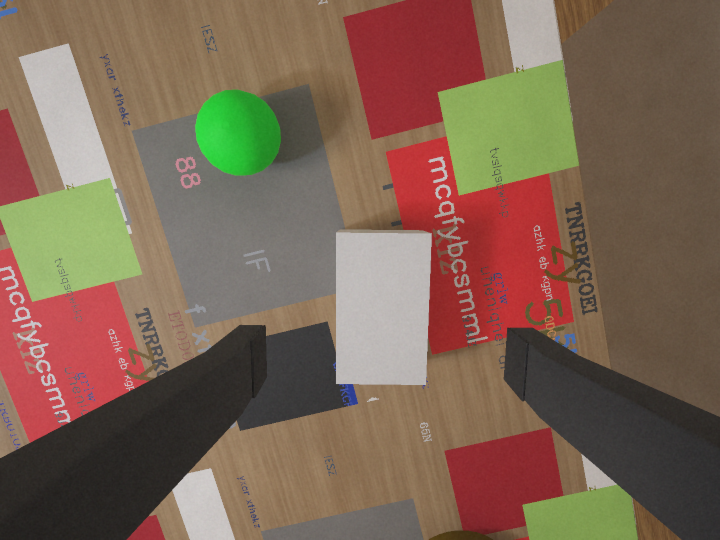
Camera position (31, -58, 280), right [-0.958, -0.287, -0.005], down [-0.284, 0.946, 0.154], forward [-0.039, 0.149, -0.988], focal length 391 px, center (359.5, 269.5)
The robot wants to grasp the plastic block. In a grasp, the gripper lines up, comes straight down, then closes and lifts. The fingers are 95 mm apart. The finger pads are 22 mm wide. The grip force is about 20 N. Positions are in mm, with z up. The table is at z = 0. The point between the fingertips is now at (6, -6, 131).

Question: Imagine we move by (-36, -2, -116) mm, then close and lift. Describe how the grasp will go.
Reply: A finger hits the plastic block on the way in.

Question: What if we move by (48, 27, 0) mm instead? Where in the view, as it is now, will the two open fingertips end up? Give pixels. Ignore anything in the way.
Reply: (133, 380) and (368, 382)

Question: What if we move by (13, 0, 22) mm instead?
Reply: (215, 363) and (493, 366)
